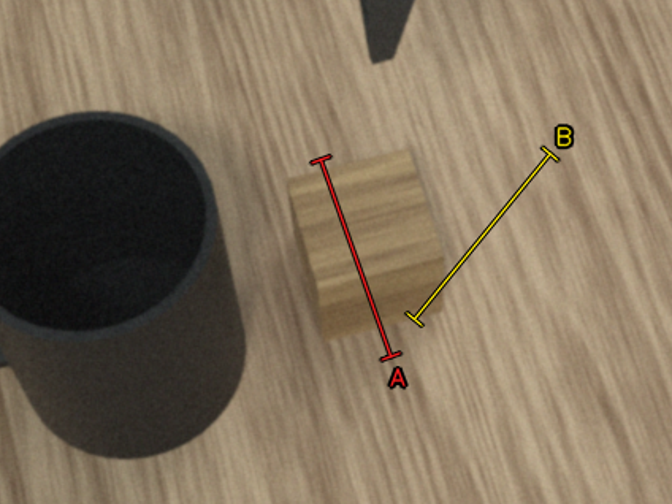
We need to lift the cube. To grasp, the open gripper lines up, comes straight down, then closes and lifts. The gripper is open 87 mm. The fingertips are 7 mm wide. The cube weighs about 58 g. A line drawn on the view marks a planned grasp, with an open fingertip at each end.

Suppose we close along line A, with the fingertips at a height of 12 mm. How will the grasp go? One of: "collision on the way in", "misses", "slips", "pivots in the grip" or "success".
success
